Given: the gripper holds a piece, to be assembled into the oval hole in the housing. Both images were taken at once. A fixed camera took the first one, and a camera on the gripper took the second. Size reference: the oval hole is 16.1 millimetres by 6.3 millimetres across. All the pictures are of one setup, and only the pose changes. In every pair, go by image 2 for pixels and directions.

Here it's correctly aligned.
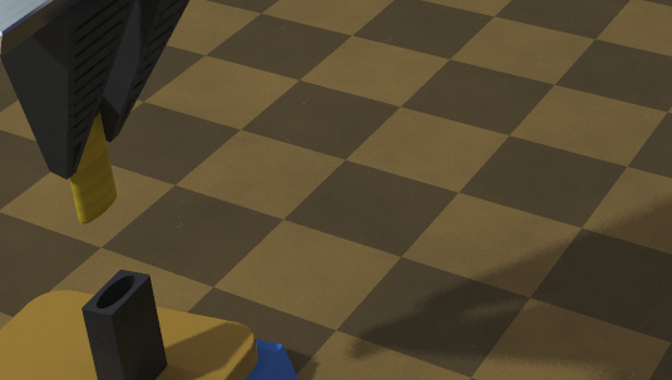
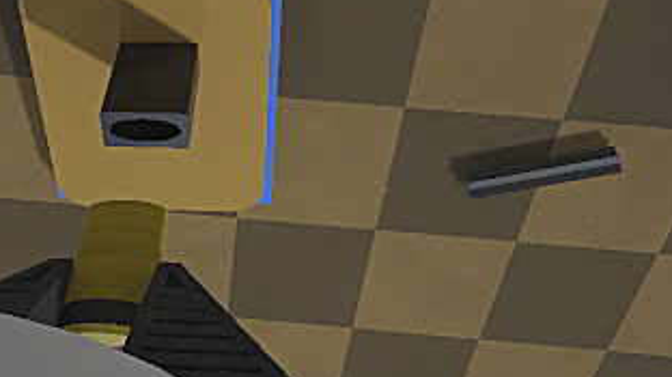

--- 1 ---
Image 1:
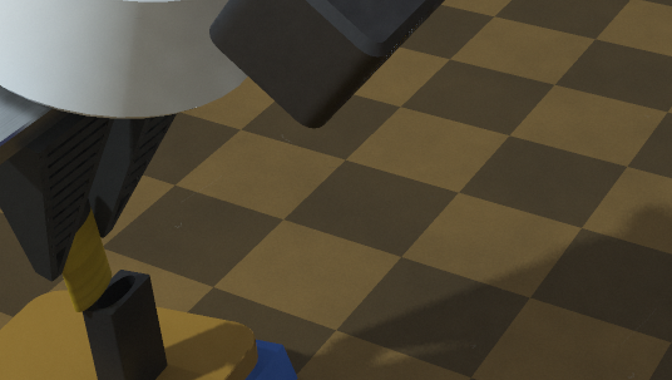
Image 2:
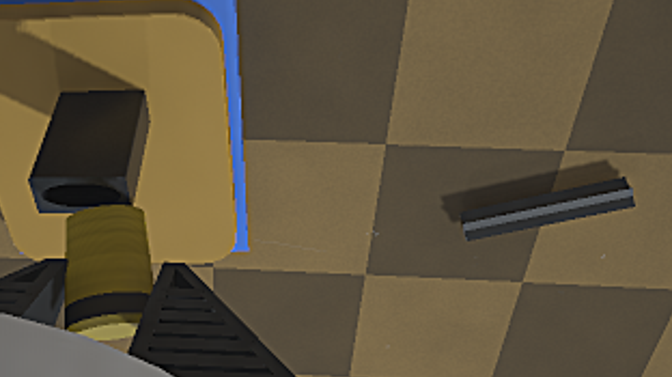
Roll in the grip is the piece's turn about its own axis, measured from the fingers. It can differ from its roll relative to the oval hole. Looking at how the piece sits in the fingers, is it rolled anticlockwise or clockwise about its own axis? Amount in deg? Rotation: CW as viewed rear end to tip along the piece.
Anticlockwise, 1 deg
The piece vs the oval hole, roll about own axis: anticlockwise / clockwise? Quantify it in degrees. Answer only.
Clockwise, 3 deg
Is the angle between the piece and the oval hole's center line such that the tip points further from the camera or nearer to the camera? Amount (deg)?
Further, 10 deg
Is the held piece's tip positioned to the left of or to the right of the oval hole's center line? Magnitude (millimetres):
Right, 5 mm
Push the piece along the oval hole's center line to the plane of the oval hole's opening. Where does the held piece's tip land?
(106, 208)
